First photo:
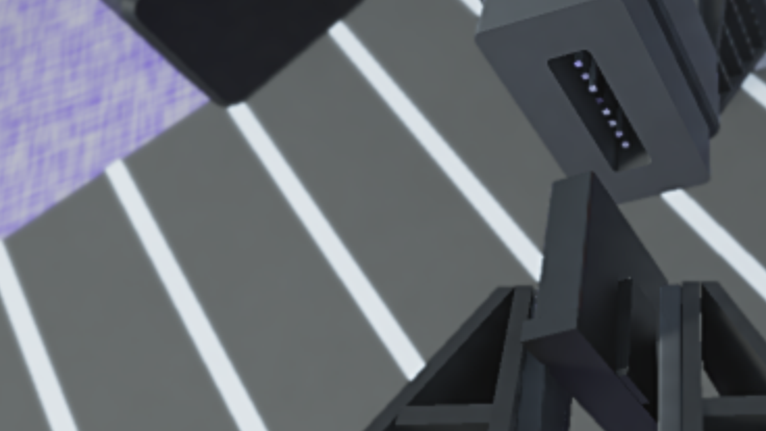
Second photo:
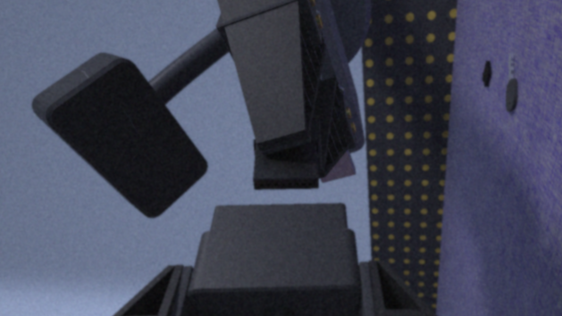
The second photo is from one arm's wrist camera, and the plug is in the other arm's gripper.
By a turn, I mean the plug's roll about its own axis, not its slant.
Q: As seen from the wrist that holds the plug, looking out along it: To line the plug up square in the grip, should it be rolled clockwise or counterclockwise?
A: Clockwise

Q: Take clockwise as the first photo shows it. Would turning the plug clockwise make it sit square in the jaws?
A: Yes
